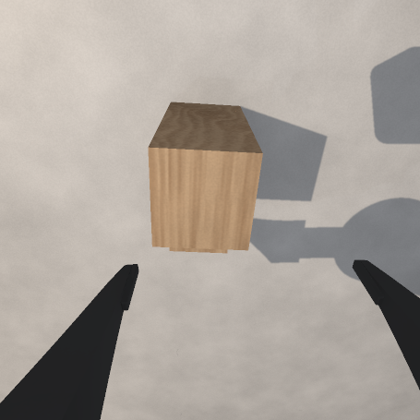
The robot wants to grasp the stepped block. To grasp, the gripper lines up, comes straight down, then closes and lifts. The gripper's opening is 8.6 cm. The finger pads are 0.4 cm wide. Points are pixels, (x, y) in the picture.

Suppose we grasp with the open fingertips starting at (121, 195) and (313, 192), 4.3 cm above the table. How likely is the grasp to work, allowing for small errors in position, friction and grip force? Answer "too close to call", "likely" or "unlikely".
likely
